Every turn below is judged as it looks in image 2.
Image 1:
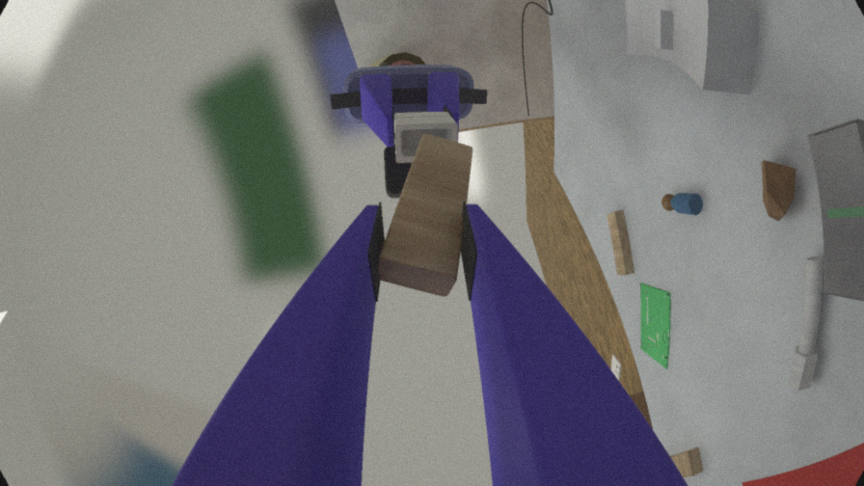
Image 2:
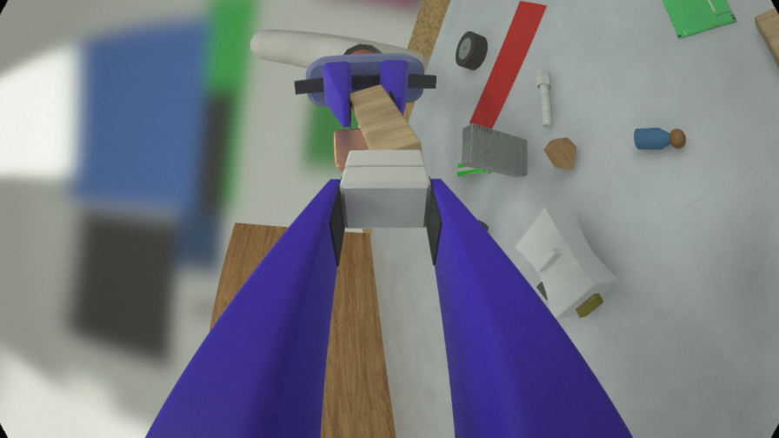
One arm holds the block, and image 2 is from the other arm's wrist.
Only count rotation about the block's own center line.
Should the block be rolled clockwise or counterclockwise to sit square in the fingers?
clockwise
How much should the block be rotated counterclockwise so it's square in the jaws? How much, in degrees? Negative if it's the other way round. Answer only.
-11
